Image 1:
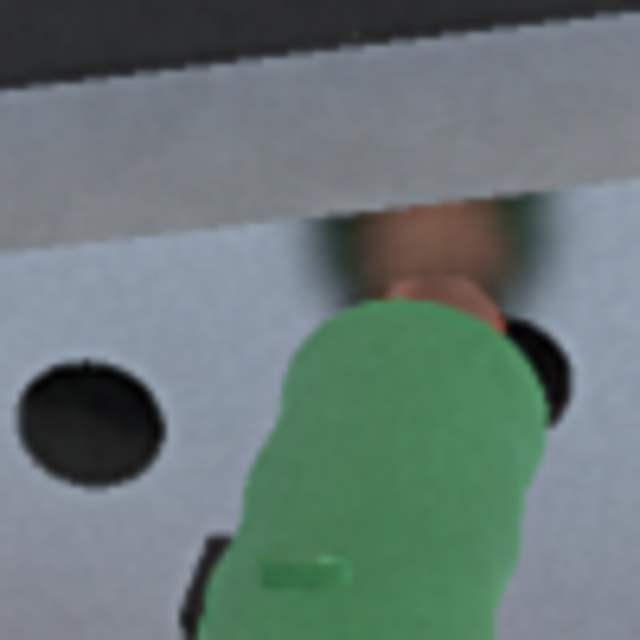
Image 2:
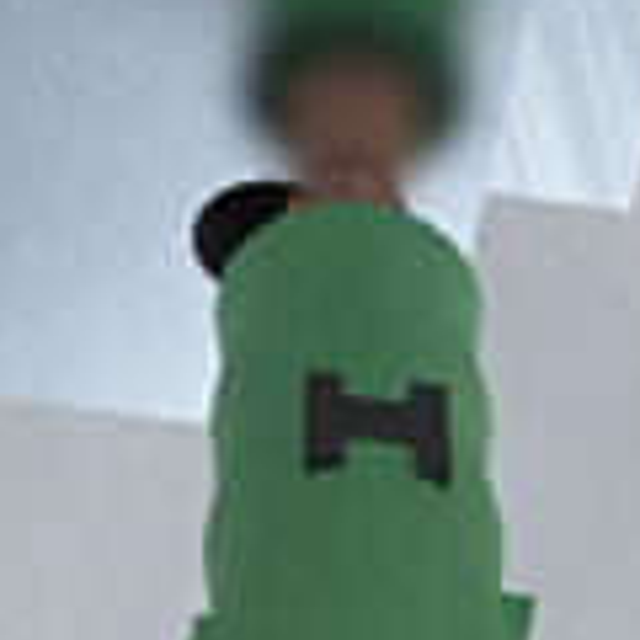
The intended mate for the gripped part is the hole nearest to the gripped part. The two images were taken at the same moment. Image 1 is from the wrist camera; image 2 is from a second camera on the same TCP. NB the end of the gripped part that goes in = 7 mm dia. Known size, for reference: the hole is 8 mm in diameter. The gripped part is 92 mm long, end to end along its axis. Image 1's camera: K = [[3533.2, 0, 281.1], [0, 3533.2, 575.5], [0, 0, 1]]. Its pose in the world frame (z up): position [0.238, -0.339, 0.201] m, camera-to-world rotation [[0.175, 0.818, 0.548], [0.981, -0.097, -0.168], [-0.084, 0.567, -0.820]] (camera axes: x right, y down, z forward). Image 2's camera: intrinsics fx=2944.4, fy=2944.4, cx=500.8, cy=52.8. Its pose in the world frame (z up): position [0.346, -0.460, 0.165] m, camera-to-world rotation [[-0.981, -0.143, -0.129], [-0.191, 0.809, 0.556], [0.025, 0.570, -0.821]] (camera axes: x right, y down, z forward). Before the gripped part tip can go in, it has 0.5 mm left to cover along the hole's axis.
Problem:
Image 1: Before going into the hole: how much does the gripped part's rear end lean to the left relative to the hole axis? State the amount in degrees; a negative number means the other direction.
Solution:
+6.2
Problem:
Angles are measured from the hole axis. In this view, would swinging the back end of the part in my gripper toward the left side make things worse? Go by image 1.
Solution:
Yes
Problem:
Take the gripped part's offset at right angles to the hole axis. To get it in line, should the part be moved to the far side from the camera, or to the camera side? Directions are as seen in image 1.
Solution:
To the far side from the camera, 3.5 mm.
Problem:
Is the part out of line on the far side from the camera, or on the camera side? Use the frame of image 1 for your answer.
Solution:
On the camera side, 3.5 mm.
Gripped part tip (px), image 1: [440, 326]
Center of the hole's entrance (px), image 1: [496, 381]
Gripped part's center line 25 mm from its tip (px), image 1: [360, 590]
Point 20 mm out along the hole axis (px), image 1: [482, 591]
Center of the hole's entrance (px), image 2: [267, 240]
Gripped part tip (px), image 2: [346, 222]
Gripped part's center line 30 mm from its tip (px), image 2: [354, 569]
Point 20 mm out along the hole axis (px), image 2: [250, 490]
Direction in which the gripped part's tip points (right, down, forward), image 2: [-0.06, -0.48, 0.87]
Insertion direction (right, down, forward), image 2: [-0.02, -0.57, 0.82]
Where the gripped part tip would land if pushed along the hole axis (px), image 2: [346, 216]
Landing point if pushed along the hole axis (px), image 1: [441, 322]
